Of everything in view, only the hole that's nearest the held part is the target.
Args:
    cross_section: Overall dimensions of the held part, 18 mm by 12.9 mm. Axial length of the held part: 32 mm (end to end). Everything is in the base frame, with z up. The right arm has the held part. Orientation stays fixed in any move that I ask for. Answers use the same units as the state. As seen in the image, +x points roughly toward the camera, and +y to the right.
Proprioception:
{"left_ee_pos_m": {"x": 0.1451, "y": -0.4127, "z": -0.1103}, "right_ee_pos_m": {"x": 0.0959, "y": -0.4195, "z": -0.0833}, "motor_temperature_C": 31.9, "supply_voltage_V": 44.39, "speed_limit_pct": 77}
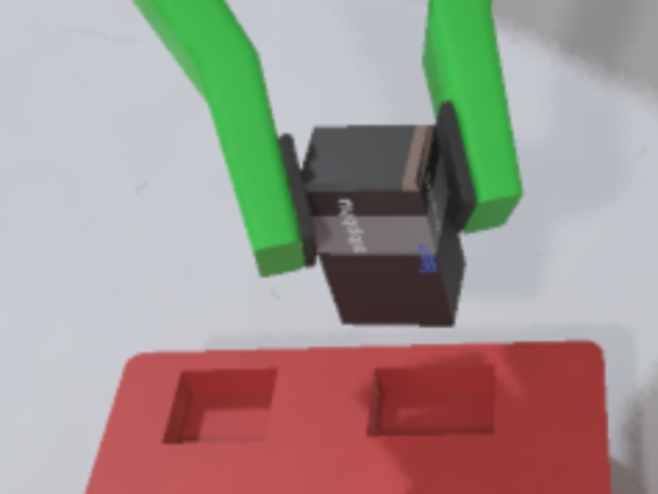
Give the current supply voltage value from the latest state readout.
44.39 V

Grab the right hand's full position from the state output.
{"x": 0.0959, "y": -0.4195, "z": -0.0833}
